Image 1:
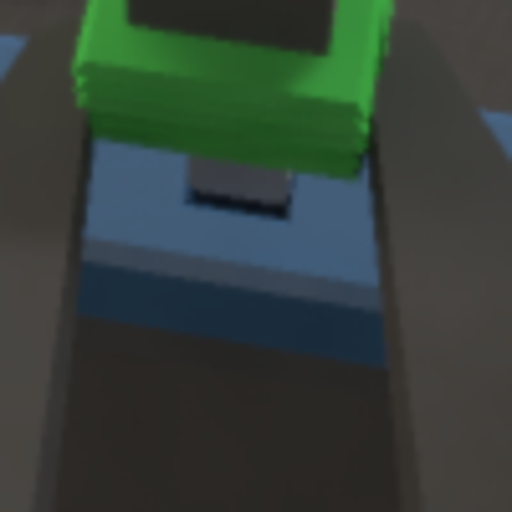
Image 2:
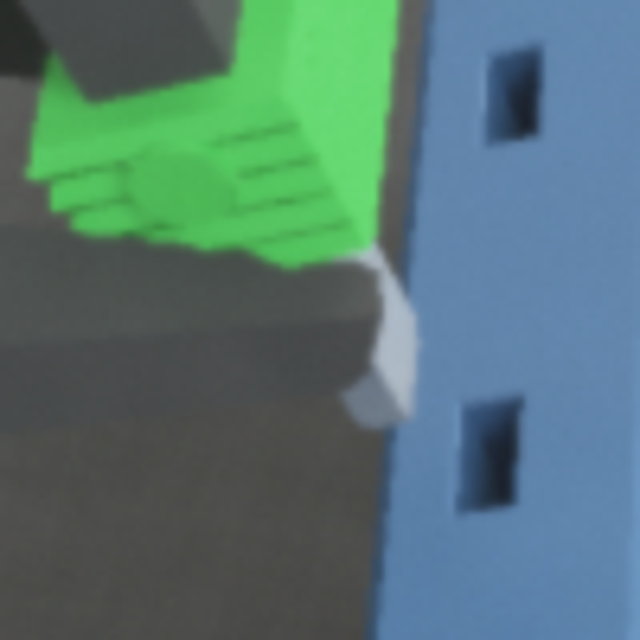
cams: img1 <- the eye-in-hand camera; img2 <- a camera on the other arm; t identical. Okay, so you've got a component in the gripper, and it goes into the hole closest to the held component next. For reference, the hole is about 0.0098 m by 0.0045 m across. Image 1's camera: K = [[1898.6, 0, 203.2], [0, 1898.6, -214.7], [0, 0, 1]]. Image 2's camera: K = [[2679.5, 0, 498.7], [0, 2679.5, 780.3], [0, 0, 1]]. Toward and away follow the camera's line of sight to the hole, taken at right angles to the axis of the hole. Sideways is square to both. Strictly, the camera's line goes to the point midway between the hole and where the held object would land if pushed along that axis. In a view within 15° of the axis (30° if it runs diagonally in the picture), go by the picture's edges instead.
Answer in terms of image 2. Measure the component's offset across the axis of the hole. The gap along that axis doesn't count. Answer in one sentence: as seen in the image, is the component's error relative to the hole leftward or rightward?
Its error is leftward.
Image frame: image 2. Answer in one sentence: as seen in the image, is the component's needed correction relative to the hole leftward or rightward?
Its needed correction is rightward.
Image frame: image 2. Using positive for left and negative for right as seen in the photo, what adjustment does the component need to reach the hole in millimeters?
-3.4 mm
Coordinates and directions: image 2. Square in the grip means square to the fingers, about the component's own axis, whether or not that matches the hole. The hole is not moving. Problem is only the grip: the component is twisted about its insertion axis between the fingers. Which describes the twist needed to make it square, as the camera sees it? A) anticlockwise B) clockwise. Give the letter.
A
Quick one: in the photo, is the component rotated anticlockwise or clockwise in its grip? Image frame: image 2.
It's rotated clockwise in its grip.
